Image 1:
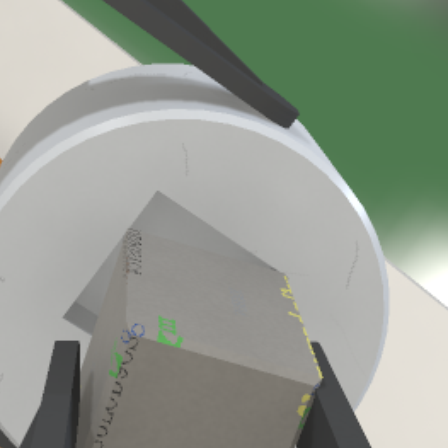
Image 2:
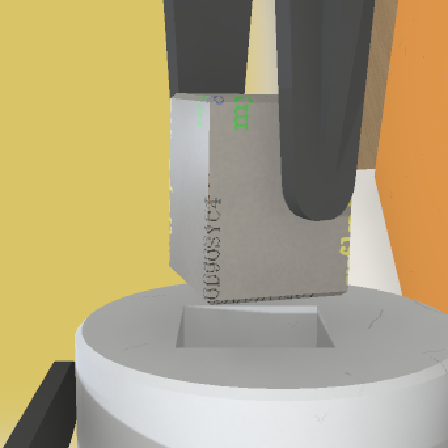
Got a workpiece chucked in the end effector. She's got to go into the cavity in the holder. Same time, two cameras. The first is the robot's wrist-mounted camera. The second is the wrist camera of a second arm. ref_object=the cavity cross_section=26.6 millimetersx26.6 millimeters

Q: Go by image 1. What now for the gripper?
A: Twist the workpiece 18° clockwise, as seen from its rear end. Then slide it straight in.

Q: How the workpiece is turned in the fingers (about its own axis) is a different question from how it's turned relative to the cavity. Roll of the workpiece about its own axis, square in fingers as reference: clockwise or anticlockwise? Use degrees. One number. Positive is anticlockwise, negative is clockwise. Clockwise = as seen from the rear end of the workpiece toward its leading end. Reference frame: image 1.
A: -17
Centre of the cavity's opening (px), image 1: [175, 298]
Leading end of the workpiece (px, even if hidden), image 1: [181, 320]
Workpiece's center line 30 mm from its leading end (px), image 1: [191, 425]
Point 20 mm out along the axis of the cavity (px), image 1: [185, 356]
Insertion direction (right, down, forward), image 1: [-0.05, -0.24, 0.97]
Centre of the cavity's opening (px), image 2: [252, 325]
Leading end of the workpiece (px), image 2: [253, 282]
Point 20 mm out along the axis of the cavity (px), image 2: [253, 216]
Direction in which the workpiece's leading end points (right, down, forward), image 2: [-0.02, 0.99, 0.13]
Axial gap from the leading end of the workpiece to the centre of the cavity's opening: 7.8 mm
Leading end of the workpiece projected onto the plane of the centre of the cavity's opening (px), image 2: [253, 324]
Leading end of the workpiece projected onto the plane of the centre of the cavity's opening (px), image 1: [177, 299]
